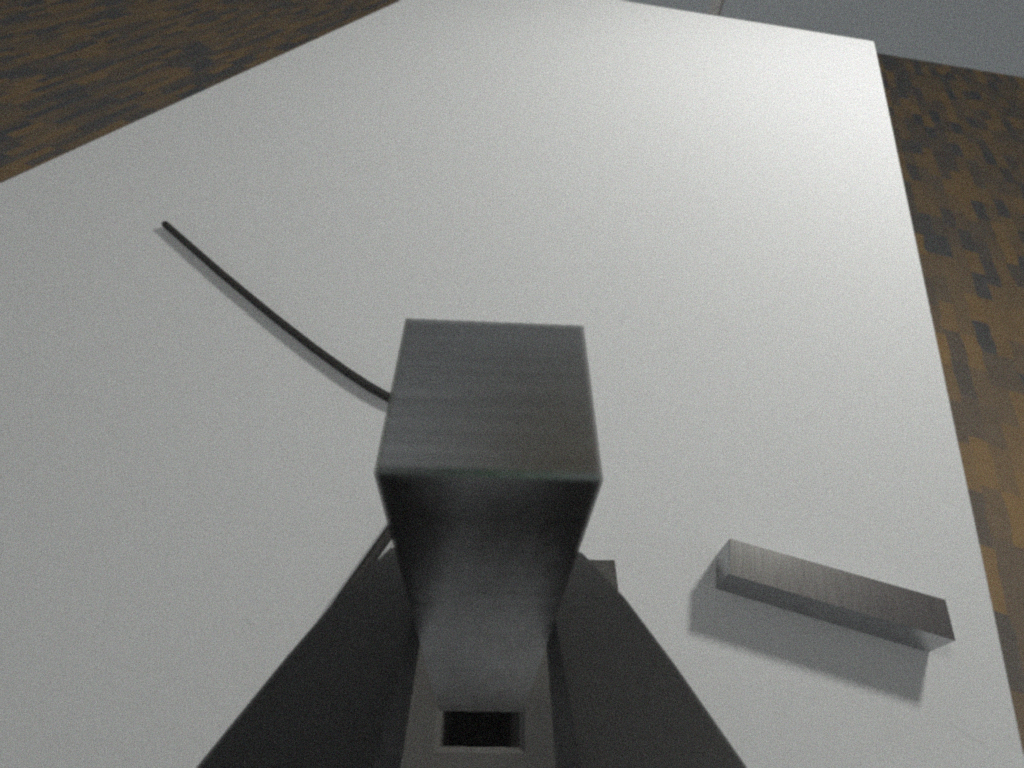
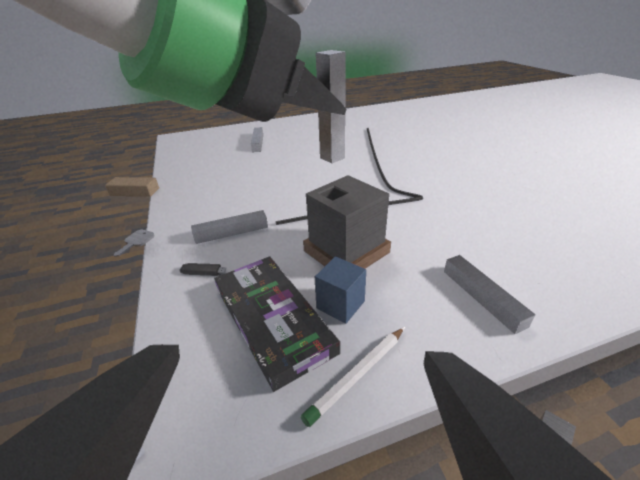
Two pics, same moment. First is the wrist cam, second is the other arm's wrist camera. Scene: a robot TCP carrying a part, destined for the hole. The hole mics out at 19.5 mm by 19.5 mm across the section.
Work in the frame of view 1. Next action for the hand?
It's lined up and straight, so guide it straight in.

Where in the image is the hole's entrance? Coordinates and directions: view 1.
(481, 700)

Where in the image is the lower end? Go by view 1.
(482, 665)

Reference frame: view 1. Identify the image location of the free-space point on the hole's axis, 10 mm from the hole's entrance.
(481, 691)

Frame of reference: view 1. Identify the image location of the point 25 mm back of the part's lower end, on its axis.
(484, 626)

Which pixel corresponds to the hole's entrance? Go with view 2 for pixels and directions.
(333, 192)

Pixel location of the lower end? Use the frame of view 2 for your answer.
(332, 158)

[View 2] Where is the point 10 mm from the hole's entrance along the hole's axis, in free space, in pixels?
(333, 183)

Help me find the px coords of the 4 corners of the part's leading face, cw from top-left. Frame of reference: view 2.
(319, 158), (333, 153), (345, 158), (331, 163)

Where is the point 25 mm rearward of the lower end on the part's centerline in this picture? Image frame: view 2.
(331, 131)

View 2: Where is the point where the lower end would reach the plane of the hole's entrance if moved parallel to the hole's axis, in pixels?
(333, 192)

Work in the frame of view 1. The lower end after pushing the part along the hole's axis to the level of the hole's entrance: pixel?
(481, 701)
